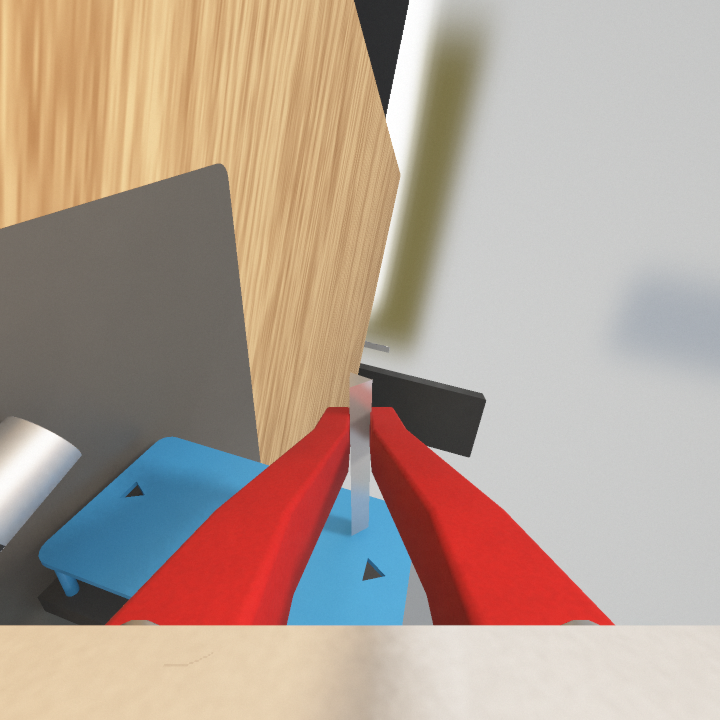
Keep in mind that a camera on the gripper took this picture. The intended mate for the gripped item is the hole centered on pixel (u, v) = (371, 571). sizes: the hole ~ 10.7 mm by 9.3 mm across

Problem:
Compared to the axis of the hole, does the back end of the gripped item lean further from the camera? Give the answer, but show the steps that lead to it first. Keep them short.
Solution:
Leading end at (357, 526)
50 mm back along its center line: (357, 452)
If it were straight, that would be at (373, 448)
The difference has a component of 6.4 px nearer to the camera
At about 1.75 px/mm, that's 6.4 / 1.75 = 3.7 mm
Its back end leans asin(3.7 / 50) = 4° that way, so its leading end points further from the camera
Answer: no

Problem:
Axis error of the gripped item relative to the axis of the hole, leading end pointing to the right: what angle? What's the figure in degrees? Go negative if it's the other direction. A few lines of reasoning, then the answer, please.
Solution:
Leading end at (357, 526)
50 mm back along its center line: (357, 452)
If it were straight, that would be at (373, 448)
The difference has a component of 14.5 px to the left
At about 2.49 px/mm, that's 14.5 / 2.49 = 5.8 mm
Its back end leans asin(5.8 / 50) = 7° that way, so its leading end points to the right
Answer: +7

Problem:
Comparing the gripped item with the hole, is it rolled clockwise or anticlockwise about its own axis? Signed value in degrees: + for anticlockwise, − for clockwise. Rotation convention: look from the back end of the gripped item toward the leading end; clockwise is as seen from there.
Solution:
+15

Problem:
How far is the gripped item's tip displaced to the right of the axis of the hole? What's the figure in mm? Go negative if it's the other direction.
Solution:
-10.7

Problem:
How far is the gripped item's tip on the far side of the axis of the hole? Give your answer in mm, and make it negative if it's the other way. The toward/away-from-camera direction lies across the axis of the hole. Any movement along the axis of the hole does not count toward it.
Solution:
+17.7

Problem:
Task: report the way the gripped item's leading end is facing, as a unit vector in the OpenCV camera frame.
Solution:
[0.00, 0.84, 0.54]

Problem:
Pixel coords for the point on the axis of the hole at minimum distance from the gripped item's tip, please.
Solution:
(372, 569)

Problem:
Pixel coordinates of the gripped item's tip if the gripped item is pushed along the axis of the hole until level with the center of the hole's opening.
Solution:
(357, 529)

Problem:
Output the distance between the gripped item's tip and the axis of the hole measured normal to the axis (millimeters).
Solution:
20.7 mm
